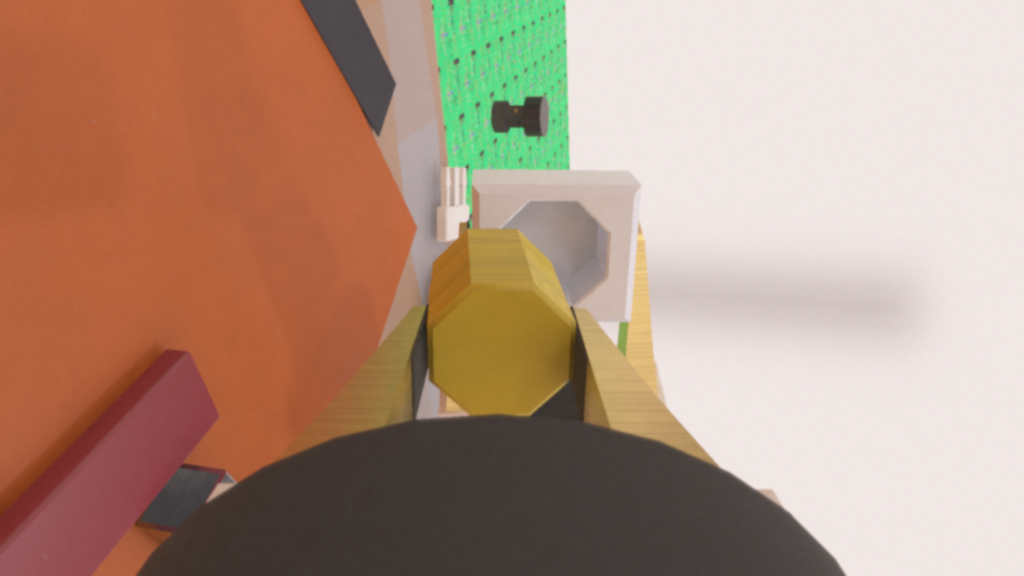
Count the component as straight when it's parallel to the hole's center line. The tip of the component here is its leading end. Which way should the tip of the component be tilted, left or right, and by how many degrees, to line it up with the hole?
Right, 3 degrees

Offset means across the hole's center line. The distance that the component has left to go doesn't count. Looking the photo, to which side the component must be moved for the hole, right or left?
Right

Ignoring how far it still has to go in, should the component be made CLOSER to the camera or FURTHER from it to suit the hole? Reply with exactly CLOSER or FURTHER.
FURTHER

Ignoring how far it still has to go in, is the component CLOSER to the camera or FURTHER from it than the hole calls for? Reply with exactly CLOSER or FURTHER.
CLOSER

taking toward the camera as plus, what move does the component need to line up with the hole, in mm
-2.8 mm
